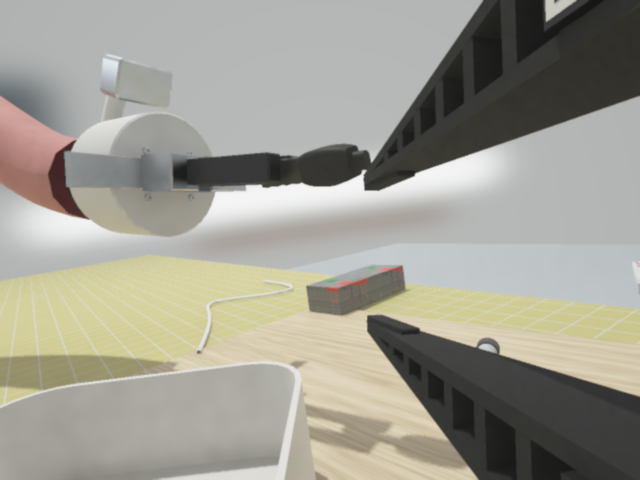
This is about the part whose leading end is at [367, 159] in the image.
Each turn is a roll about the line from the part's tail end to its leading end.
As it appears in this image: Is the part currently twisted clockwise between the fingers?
No
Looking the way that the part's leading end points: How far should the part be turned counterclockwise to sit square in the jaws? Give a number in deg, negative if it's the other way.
16
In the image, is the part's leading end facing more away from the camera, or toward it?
Toward
